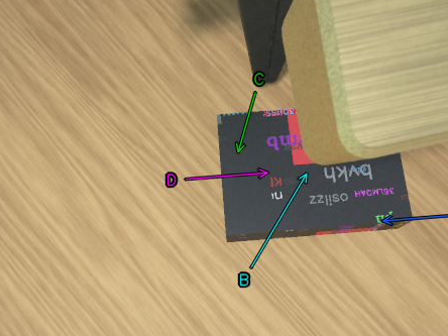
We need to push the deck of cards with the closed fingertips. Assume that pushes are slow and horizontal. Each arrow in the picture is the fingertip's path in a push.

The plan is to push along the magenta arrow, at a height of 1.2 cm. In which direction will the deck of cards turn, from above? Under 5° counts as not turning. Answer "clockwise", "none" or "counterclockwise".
none
